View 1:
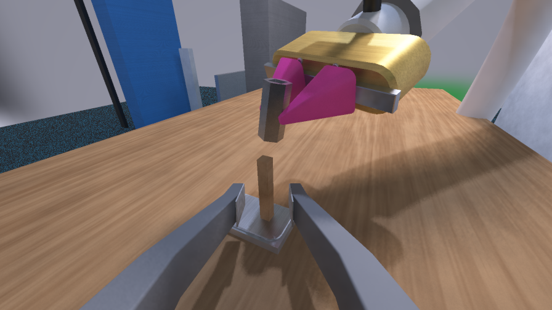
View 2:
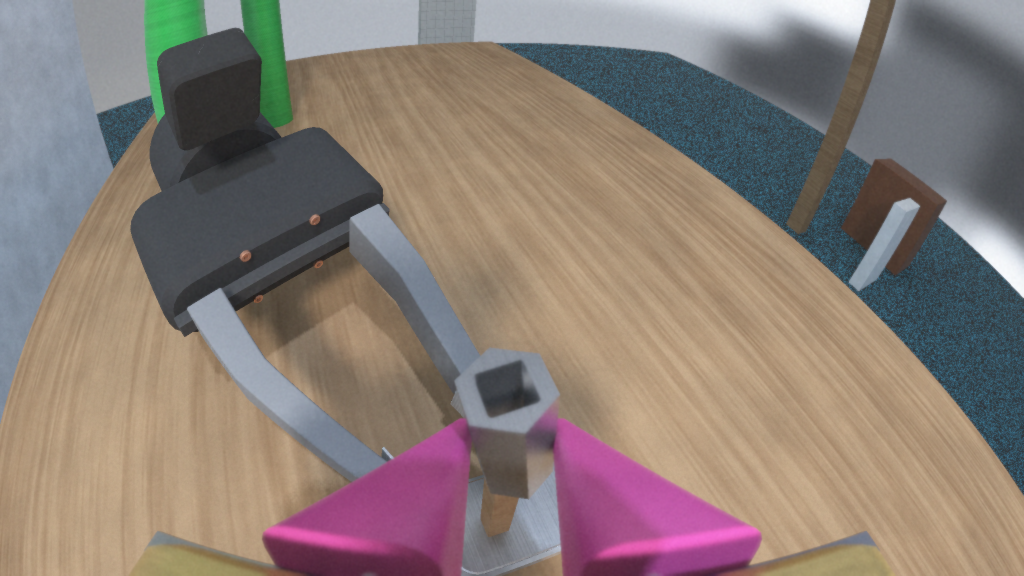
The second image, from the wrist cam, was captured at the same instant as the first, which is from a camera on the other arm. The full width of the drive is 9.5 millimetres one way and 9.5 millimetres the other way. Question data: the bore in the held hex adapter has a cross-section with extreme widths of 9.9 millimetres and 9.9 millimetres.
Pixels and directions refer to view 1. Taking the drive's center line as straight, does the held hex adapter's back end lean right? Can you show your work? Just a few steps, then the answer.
Bottom at x=270, y=137
30 mm back along its center line: x=275, y=97
If it were straight, that would be at x=269, y=96
The difference has a component of 6.2 px right
At about 1.45 px/mm, that's 6.2 / 1.45 = 4.3 mm
Its back end leans asin(4.3 / 30) = 8° that way, so its bottom points left
=> yes
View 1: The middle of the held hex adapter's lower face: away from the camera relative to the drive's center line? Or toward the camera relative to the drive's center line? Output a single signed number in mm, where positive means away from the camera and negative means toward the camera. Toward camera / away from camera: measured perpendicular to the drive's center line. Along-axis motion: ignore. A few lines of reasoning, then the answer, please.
View 1: bottom at x=270, y=137, drive at x=264, y=158
View 2: bottom at x=515, y=466, drive at x=506, y=466
Let g be the gap along the axis, d the offset away from view 1's camera, and s the offset to the right in view 1
s ≈ 4.9 mm
In view 1 it looks 16.2 mm out along the axis: 0.88 g + 0.47 d - 0.01 s = 16.2
In view 2 it looks 2.4 mm across the axis (right is positive): 0.88 d - 0.47 s = 2.4
Solving: g = 15.6 mm, d = 5.3 mm
=> 5.3
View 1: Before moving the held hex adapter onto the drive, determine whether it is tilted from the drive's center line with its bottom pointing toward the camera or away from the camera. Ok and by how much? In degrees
away, 4°
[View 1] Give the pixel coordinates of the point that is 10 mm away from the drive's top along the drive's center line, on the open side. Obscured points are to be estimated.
x=264, y=147
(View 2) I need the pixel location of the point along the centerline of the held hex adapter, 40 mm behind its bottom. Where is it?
x=506, y=391
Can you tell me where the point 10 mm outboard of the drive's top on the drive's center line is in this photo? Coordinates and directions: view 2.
x=508, y=451
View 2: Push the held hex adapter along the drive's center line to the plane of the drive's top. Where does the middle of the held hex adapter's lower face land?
x=510, y=488
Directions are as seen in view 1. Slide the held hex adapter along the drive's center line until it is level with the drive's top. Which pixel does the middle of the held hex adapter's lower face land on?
x=271, y=155
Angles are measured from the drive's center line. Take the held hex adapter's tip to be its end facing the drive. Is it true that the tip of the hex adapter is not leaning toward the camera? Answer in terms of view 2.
Yes
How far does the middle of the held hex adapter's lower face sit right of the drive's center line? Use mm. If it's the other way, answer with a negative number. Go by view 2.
2.5
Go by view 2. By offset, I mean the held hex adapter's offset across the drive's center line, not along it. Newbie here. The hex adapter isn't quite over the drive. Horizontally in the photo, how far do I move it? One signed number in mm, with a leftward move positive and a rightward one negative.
+2.5 mm
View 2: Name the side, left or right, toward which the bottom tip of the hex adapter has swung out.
right
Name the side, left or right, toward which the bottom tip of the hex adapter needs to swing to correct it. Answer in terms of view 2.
left
